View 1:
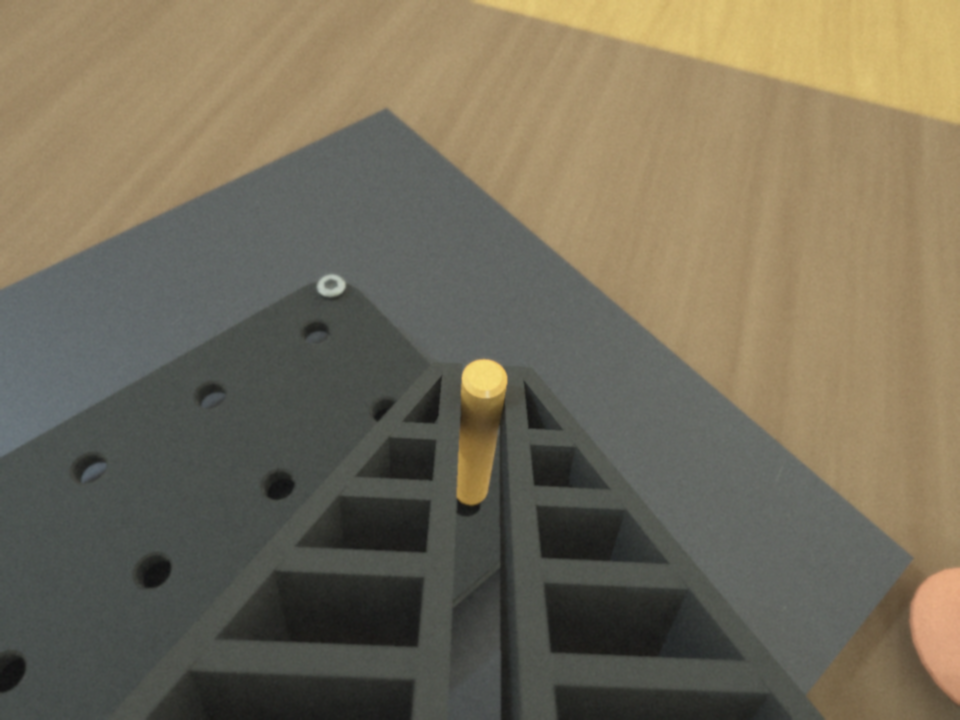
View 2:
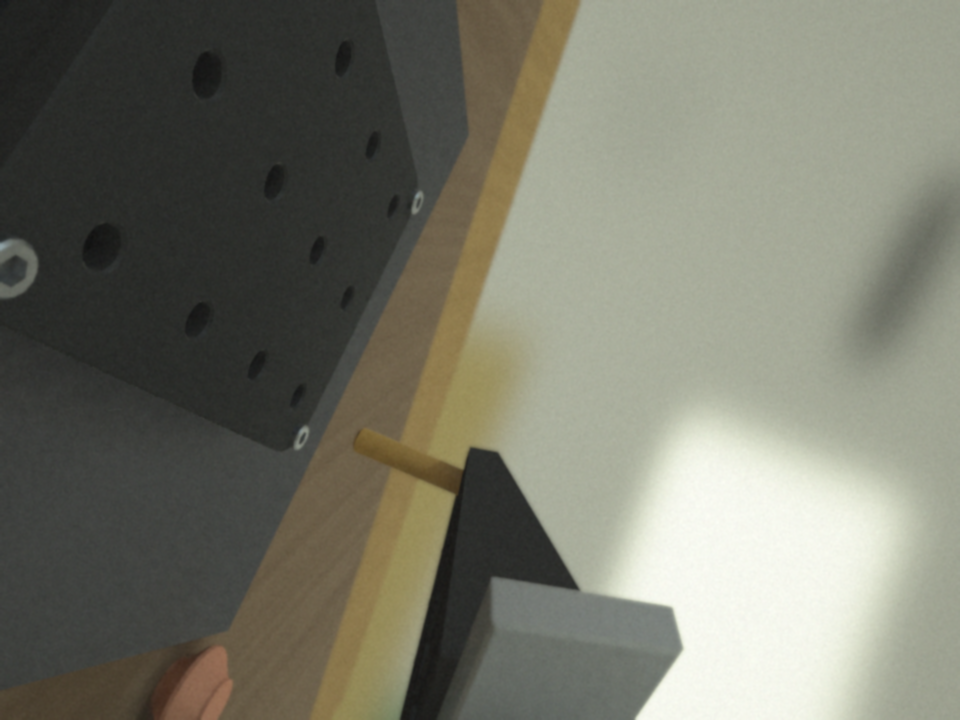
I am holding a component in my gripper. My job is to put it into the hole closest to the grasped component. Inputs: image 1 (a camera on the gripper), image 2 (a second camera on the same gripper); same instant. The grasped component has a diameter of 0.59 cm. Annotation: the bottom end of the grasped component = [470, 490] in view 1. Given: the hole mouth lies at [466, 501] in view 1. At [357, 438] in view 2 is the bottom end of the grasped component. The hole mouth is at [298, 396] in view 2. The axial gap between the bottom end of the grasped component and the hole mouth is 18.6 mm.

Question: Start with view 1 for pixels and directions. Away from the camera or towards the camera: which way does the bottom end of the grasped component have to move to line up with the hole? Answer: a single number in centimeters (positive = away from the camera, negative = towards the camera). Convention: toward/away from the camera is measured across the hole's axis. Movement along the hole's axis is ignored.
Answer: 0.52
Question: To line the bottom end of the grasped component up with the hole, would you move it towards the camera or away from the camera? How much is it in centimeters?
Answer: Away, 0.52 cm
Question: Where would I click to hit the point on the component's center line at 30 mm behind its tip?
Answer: [481, 408]
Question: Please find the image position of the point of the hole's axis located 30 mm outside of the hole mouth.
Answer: [473, 434]
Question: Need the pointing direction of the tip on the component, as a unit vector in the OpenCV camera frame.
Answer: [-0.06, 0.54, 0.84]
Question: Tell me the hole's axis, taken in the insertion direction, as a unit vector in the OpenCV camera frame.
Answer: [-0.06, 0.54, 0.84]
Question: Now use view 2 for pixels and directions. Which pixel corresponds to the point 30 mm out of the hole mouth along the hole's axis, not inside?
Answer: [411, 444]
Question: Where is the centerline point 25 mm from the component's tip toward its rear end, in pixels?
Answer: [456, 480]
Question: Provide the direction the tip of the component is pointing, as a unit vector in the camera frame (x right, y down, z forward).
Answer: [-0.92, -0.37, 0.14]
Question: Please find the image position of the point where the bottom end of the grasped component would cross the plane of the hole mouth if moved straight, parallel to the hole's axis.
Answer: [286, 408]
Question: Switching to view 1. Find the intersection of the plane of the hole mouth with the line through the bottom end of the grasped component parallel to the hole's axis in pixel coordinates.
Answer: [466, 525]
